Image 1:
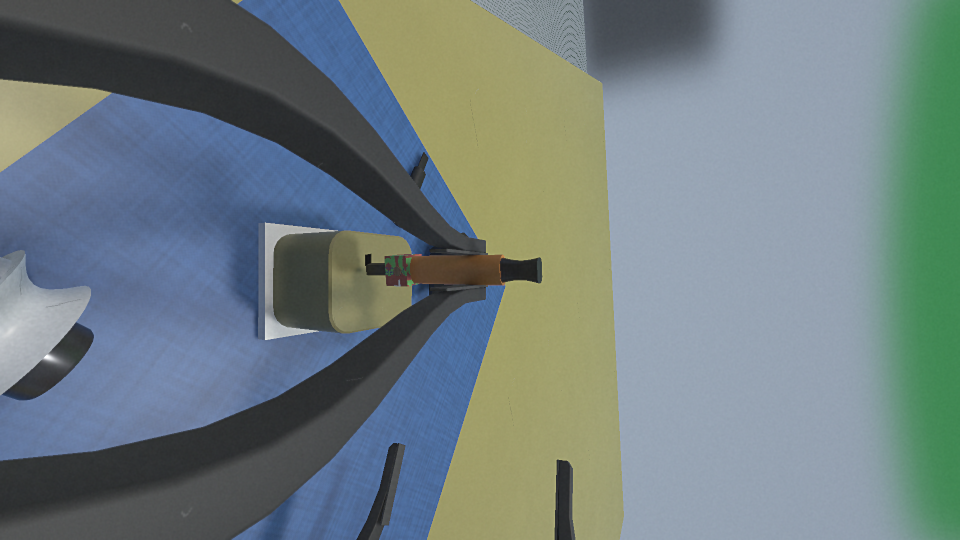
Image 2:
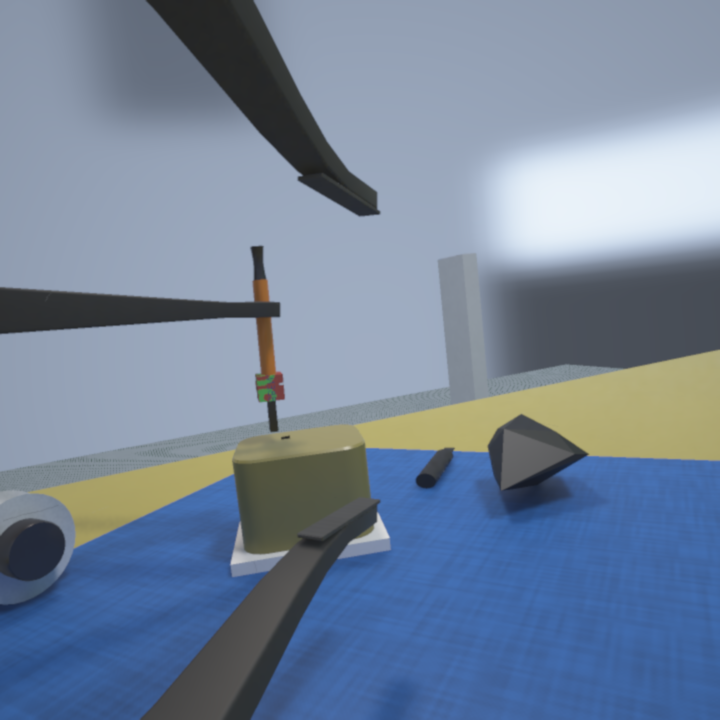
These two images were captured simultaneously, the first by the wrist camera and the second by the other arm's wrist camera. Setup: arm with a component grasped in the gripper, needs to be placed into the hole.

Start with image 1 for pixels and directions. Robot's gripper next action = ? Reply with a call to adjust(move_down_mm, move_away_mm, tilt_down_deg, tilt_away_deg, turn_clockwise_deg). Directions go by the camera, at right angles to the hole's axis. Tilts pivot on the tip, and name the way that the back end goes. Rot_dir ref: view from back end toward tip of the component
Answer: adjust(-3.7, 3.9, 0, -2, 6)
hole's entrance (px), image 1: (368, 260)
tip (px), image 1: (368, 269)
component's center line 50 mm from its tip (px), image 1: (484, 270)
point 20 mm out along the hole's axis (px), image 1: (407, 259)
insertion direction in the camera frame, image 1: [-0.88, 0.00, 0.48]
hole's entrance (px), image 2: (285, 437)
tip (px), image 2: (273, 430)
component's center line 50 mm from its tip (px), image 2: (261, 298)
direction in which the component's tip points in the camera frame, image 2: [0.08, 0.99, 0.09]
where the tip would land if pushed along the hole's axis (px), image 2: (275, 441)
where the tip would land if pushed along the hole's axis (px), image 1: (361, 269)
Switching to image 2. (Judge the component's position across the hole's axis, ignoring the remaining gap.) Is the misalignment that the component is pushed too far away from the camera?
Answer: No
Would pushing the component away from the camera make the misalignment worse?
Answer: No
